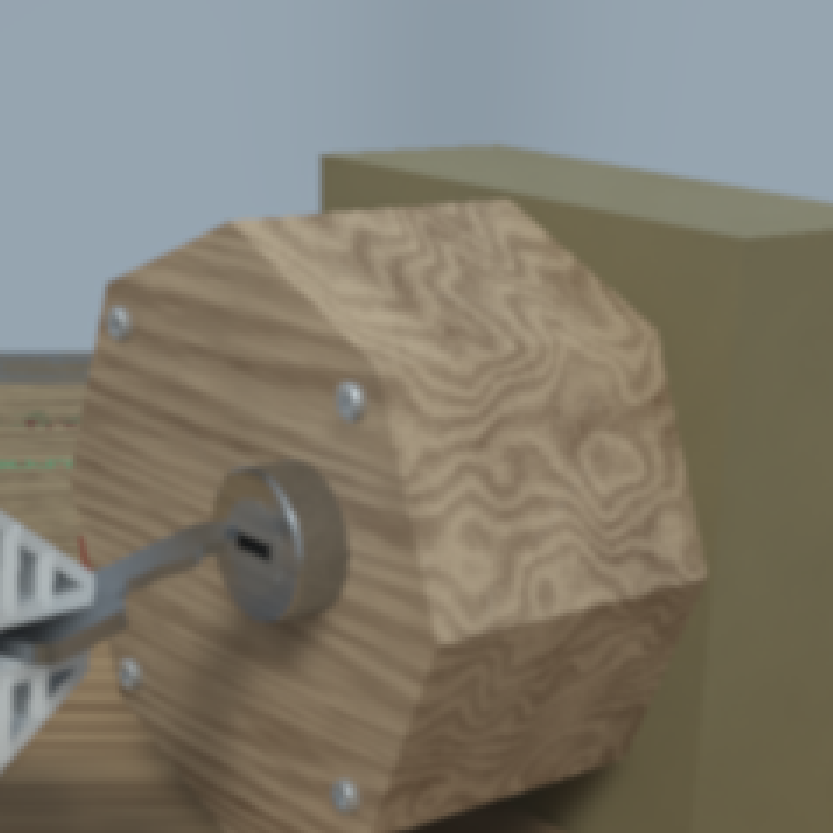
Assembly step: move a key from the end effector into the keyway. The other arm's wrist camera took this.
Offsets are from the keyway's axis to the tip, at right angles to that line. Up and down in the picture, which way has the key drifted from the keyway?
Up
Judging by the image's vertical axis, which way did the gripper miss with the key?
Up
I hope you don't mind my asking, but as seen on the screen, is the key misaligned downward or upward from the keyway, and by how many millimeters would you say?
Upward, 3.3 mm
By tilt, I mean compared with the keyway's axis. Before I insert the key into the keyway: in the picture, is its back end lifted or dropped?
Dropped
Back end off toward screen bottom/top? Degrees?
Toward screen bottom, 11°
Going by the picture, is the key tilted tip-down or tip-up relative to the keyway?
tip-up
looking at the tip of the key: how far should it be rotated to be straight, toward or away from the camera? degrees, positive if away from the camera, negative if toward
-15°
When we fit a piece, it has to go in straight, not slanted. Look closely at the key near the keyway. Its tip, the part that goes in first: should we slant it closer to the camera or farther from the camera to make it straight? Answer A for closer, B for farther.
A
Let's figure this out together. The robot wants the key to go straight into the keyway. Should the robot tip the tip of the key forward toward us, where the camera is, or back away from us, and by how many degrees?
Forward toward us, 15 degrees.
